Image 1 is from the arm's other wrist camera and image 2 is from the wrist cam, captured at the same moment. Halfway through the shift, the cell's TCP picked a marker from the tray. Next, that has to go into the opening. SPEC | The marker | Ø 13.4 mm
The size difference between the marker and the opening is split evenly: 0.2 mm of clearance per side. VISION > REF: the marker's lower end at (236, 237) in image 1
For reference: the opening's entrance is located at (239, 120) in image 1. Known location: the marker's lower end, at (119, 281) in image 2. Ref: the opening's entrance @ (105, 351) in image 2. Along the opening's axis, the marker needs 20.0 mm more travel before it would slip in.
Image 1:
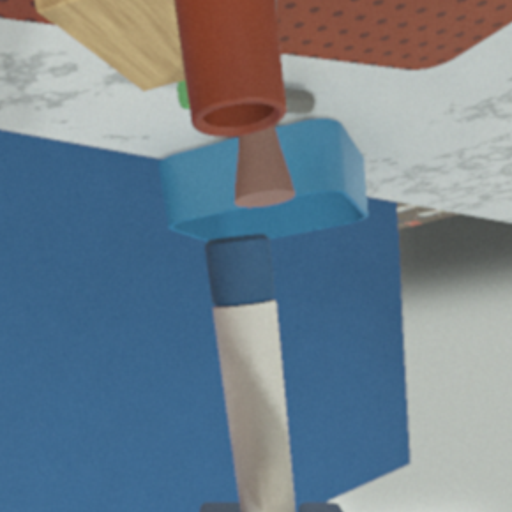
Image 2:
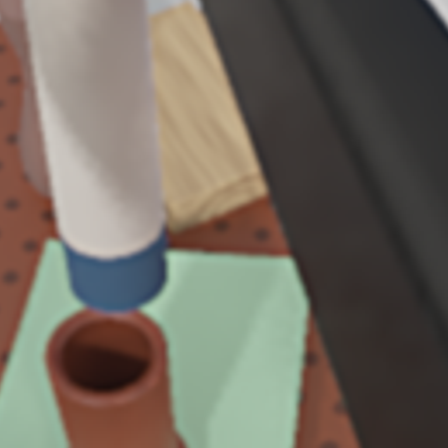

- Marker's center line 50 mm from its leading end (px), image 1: (263, 471)
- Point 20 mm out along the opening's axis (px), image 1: (253, 235)
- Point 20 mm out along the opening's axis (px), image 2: (93, 282)
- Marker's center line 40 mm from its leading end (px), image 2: (91, 51)
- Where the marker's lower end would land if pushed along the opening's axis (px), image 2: (129, 350)
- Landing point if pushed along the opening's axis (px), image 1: (221, 121)
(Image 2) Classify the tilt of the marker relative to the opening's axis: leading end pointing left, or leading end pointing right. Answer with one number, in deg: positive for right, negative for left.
-1
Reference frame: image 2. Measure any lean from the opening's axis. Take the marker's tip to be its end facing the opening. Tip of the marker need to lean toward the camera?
No
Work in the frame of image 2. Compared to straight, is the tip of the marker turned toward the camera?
Yes
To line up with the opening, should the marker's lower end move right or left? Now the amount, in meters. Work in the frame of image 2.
Left, 0.0034 m
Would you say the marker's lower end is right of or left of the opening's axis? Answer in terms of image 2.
Right
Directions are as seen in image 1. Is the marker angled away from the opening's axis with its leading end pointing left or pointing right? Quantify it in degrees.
Right, 1 degree
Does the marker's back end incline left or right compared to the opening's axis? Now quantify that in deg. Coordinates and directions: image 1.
Left, 1 degree
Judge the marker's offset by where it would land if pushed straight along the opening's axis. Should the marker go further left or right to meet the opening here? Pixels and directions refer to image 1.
right
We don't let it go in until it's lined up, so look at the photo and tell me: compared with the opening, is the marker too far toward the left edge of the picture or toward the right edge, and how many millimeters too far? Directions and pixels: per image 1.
Toward the left edge, 3.4 mm
